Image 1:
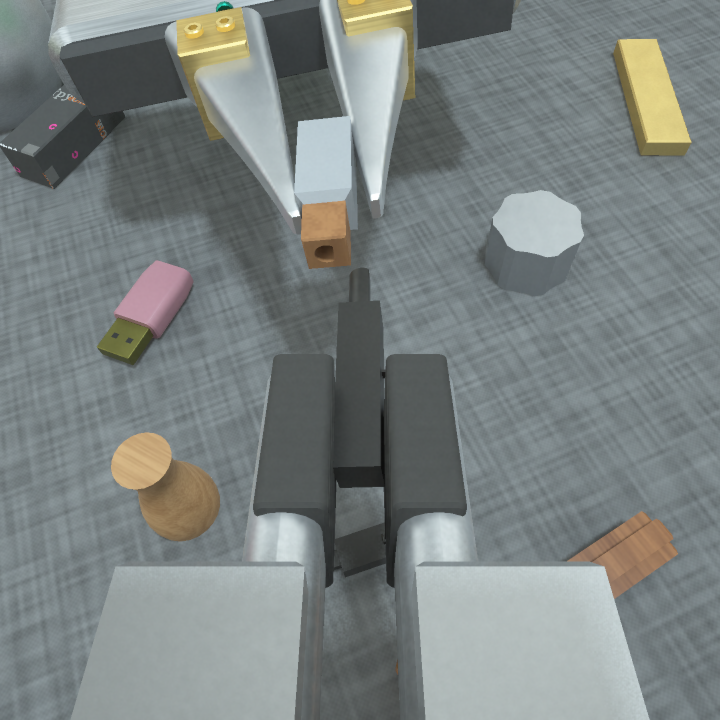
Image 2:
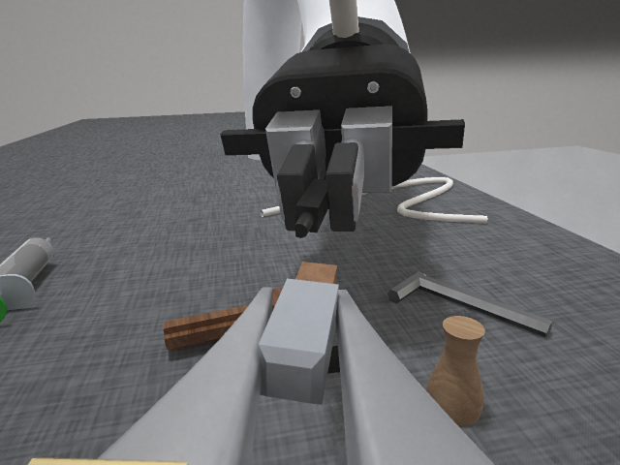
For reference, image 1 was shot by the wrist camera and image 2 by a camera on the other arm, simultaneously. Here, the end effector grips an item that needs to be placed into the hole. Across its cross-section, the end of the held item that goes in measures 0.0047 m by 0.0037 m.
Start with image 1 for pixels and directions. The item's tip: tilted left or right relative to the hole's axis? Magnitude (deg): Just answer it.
right, 2.0°
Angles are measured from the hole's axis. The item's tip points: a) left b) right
b
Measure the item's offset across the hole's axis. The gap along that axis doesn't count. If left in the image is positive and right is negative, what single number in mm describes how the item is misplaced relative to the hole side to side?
-6.8 mm
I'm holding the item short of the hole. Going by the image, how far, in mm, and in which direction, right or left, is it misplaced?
6.8 mm, right
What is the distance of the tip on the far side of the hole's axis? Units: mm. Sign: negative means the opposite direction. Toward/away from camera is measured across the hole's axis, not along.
-8.1
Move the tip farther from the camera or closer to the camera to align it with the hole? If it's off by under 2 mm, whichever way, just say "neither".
farther
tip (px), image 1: [362, 275]
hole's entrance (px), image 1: [326, 253]
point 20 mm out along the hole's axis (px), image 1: [325, 334]
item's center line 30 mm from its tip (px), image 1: [360, 424]
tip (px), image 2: [299, 230]
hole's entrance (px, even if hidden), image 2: [319, 277]
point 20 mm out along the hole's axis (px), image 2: [328, 245]
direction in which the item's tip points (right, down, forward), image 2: [-0.21, 0.39, -0.90]
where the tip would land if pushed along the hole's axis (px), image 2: [290, 250]
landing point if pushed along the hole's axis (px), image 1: [360, 225]
